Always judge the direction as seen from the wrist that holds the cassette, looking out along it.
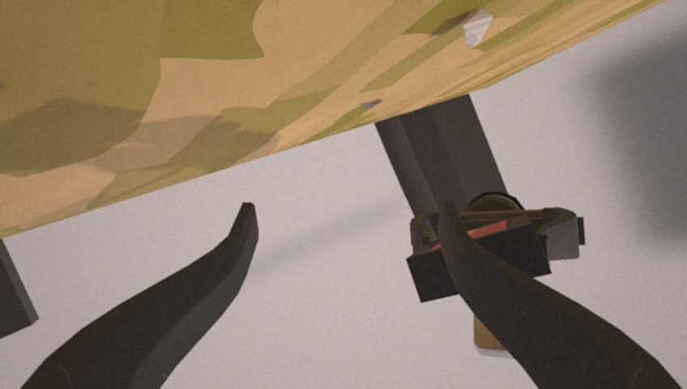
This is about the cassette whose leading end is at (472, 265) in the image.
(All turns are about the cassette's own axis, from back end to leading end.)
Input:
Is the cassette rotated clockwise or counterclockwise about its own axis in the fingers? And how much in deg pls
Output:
16 deg clockwise

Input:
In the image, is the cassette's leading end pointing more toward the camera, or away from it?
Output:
toward

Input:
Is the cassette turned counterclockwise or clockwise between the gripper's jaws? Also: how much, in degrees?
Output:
16 deg clockwise
